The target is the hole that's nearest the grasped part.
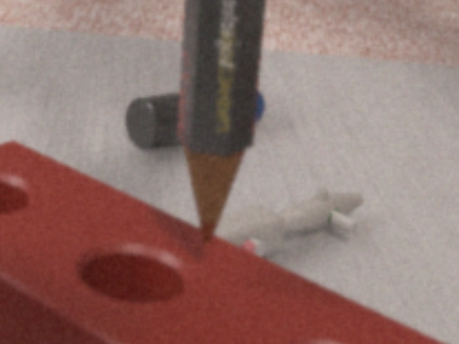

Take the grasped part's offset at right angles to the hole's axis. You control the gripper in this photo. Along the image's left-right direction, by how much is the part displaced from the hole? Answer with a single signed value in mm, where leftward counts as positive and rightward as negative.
-9.7 mm
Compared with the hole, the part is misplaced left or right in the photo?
Right
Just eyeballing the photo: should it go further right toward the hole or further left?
It should go further left.
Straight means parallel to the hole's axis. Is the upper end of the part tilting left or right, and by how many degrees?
Left, 4 degrees
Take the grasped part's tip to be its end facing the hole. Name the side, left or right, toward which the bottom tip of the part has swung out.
right
